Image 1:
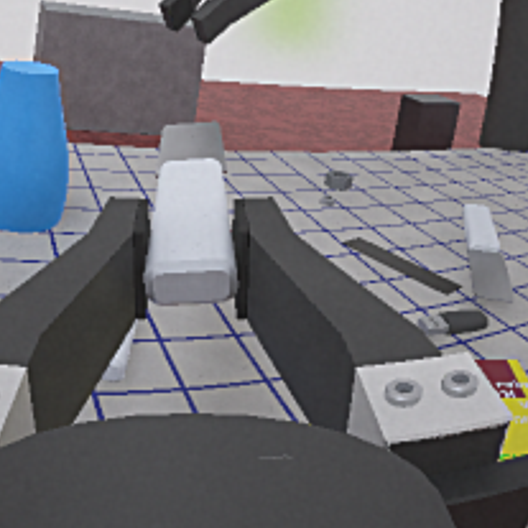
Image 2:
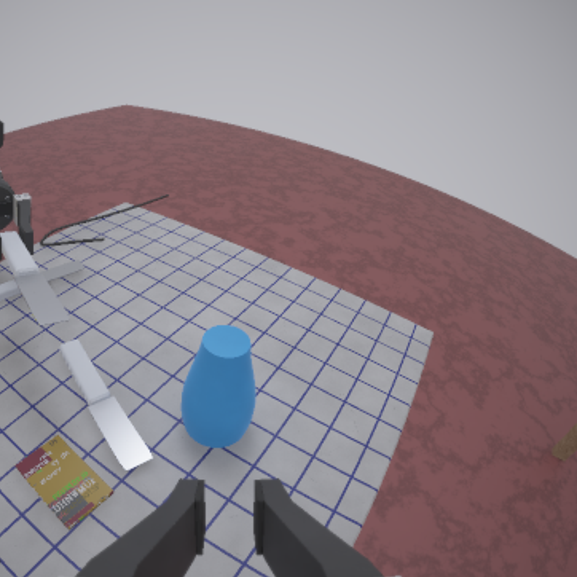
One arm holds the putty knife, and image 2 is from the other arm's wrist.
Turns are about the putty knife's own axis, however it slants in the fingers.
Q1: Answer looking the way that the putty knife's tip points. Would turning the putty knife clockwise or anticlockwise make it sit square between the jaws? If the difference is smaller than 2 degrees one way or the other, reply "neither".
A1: Clockwise

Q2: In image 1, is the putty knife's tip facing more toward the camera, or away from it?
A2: Away
